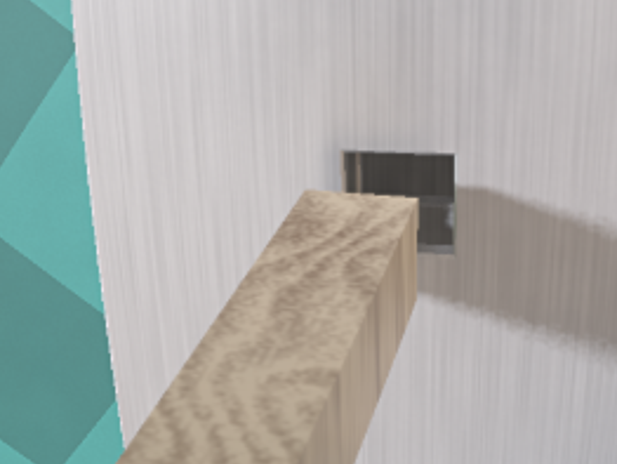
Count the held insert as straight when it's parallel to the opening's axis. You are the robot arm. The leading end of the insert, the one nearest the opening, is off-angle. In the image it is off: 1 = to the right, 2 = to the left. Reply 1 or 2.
1
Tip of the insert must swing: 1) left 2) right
1
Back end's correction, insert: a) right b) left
a
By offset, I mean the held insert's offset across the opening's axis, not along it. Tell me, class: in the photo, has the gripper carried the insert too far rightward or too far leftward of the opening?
It has carried it too far leftward.
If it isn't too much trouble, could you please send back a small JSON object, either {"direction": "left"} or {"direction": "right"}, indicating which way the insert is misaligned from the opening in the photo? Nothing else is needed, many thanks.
{"direction": "left"}
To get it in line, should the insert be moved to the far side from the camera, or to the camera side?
To the camera side, 2.1 mm.
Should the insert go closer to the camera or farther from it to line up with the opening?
Closer
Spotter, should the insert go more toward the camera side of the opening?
Yes
